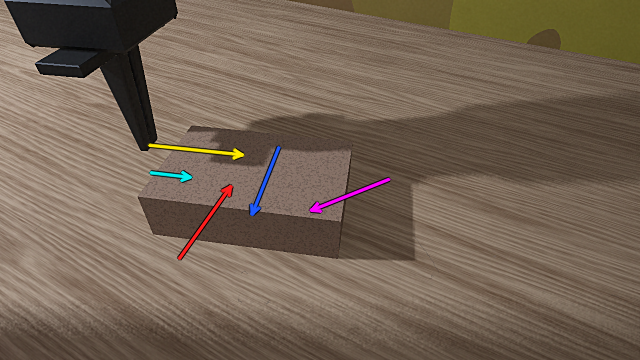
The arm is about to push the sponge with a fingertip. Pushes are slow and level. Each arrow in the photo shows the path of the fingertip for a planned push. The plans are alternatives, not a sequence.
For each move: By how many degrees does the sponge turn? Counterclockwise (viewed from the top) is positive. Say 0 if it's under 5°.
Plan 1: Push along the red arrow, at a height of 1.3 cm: -23
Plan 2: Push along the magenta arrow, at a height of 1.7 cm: -13
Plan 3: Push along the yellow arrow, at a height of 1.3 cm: -14
